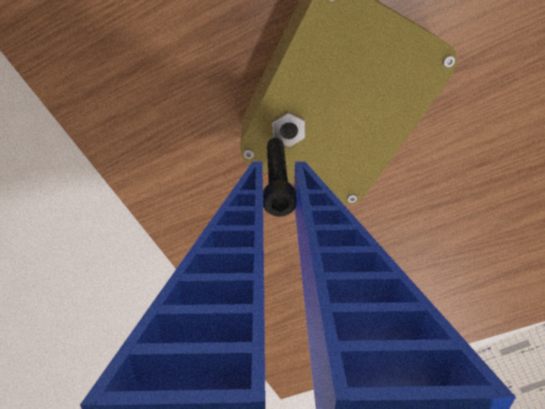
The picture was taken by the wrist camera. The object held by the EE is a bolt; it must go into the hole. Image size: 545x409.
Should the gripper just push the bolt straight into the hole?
No. Shift the bolt 6.8 mm right and 6.1 mm towards the camera. Then push it straight in.
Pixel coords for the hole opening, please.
(289, 130)
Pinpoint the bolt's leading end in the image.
(275, 145)
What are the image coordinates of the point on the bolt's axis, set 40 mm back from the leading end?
(278, 191)
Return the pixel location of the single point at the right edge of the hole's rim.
(298, 129)
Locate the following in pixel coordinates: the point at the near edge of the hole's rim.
(288, 122)
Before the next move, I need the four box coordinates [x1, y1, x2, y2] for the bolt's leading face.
[266, 137, 283, 152]
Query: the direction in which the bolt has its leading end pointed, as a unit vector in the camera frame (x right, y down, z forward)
[-0.03, -0.55, 0.84]
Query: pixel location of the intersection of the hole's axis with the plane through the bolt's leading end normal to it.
(289, 131)
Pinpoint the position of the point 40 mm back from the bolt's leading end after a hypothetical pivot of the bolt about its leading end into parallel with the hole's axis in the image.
(278, 191)
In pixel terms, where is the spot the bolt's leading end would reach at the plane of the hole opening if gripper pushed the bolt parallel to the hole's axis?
(275, 144)
